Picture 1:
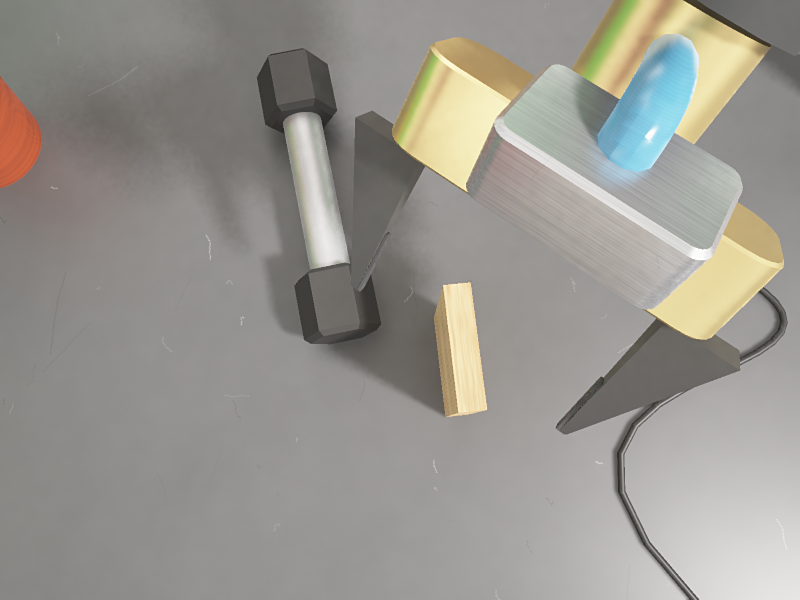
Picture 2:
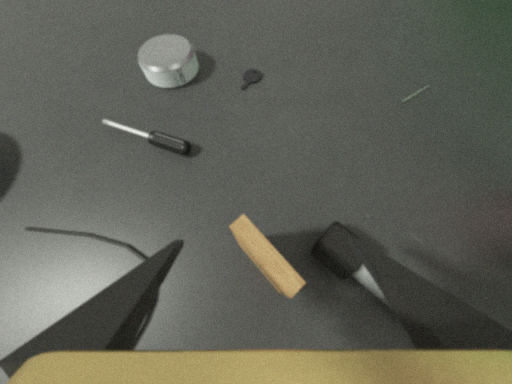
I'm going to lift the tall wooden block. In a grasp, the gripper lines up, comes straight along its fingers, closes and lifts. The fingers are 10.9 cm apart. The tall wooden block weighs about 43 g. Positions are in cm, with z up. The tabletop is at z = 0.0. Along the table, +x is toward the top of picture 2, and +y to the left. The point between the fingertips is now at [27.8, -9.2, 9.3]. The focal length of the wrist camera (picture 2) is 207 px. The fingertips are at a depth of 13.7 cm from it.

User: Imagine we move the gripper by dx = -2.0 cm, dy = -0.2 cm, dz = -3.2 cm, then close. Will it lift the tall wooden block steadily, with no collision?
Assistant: Yes.
